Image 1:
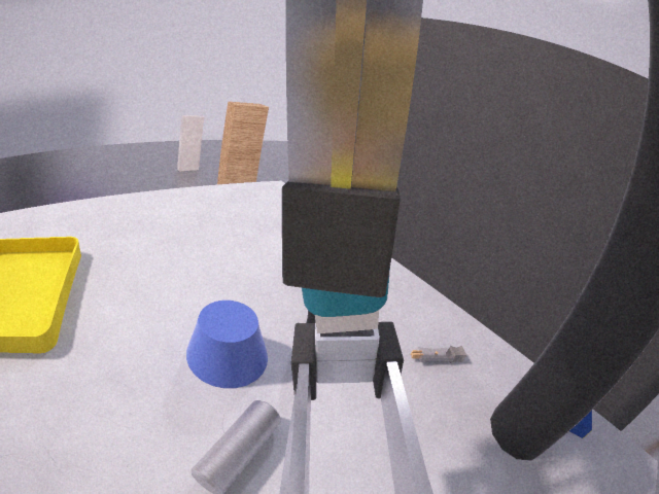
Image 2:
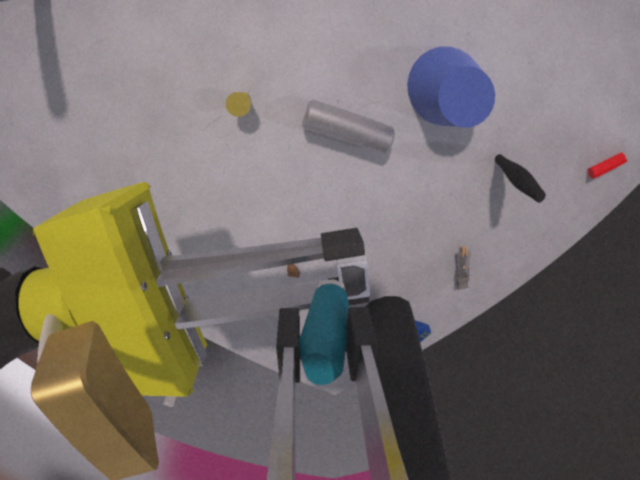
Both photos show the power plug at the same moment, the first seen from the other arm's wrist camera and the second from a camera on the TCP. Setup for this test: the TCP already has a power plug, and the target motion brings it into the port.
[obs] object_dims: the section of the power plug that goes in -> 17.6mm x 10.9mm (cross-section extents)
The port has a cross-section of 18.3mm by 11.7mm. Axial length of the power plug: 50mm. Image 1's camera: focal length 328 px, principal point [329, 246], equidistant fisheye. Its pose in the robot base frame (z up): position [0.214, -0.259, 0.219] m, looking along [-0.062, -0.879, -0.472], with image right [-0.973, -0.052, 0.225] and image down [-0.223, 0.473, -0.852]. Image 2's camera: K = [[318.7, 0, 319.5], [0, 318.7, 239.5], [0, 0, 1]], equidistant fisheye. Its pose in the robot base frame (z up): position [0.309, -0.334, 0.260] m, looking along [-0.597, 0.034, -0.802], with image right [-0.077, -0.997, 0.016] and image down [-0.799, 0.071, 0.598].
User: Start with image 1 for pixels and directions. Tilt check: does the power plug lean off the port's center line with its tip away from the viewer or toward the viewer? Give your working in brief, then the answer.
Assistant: If it were straight, the power plug would be seen about 49° from end-on
It's seen about 41° from end-on
Its rear end leans 49 - 41 = 8° toward the viewer, so its tip points away from the viewer
Final answer: away
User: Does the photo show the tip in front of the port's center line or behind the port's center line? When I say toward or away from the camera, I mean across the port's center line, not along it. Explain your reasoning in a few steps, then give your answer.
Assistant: Image 1: tip at [346, 318], port at [346, 325]
Image 2: tip at [334, 295], port at [354, 281]
Let g be the gap along the axis, d the offset away from image 1's camera, and s the offset to the right in image 1
s ≈ -0.2 mm
In image 1 it looks 2.2 mm out along the axis: 0.74 g + 0.67 d = 2.2
In image 2 it looks -10.4 mm across the axis (right is positive): 0.99 d - 0.14 s = -10.4
Solving: g = 12.5 mm, d = -10.5 mm
Final answer: in front
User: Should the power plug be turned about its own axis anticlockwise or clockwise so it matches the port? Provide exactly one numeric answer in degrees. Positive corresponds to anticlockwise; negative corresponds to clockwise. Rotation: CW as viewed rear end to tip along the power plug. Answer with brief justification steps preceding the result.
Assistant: Across its tip, its midline runs from [316, 320] to [375, 315]
Matched to the port, that would run from [316, 319] to [375, 316]
So it's rolled about 1° anticlockwise
Final answer: -1
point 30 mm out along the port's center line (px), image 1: [349, 249]
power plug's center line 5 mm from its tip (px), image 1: [345, 306]
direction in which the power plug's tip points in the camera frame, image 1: [0.05, 0.80, 0.59]
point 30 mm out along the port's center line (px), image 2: [360, 317]
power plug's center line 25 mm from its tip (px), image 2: [327, 327]
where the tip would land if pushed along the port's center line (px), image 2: [333, 281]
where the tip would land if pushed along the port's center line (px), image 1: [344, 346]
